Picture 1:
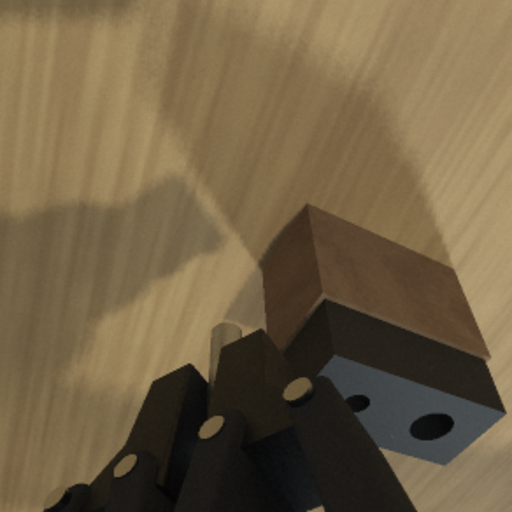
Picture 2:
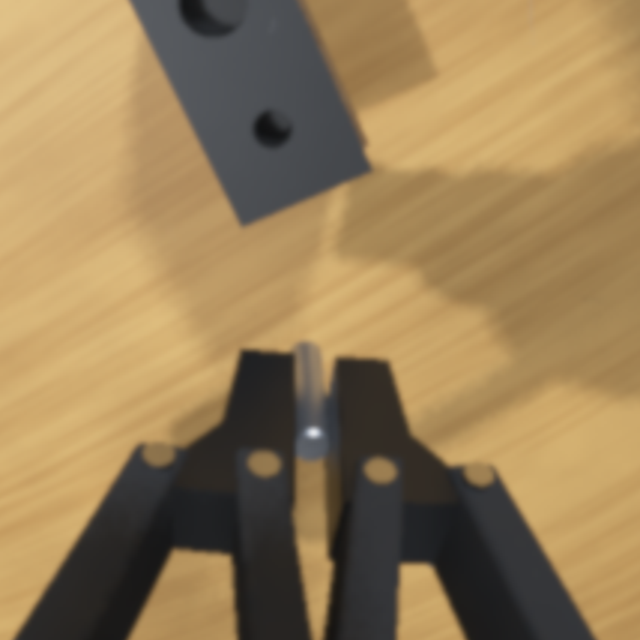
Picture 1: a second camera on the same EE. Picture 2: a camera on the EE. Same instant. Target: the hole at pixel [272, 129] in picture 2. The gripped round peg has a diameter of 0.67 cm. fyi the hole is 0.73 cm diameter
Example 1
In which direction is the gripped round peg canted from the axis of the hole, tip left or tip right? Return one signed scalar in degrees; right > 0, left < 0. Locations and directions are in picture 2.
0
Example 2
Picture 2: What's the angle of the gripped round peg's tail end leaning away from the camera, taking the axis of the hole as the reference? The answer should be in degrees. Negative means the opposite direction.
2
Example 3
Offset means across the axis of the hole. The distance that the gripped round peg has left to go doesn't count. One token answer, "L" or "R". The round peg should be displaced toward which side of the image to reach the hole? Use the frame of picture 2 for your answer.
L
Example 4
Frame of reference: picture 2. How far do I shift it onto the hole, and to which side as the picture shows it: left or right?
4.3 mm to the left
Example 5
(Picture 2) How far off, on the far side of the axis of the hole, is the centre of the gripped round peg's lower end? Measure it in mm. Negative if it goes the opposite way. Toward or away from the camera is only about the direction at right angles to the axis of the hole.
44.5
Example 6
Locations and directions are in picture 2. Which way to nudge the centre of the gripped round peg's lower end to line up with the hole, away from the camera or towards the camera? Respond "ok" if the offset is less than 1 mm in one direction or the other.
Towards
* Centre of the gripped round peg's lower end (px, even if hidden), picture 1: (226, 332)
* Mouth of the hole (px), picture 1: (356, 403)
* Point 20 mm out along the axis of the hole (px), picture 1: (369, 468)
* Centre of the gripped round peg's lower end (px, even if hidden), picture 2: (304, 353)
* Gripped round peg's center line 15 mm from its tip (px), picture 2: (308, 398)
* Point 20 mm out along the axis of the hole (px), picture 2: (271, 160)
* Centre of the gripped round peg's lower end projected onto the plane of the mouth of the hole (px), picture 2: (304, 343)
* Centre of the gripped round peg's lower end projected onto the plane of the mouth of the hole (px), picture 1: (226, 320)
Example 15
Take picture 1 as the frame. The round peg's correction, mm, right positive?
28.4 mm
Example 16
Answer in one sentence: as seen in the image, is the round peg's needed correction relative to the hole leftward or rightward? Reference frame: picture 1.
Its needed correction is rightward.
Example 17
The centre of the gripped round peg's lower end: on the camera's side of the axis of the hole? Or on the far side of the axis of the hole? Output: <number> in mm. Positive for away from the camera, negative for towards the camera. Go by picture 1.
-34.5
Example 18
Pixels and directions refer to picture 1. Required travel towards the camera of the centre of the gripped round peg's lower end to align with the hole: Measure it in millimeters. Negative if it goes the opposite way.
-34.5
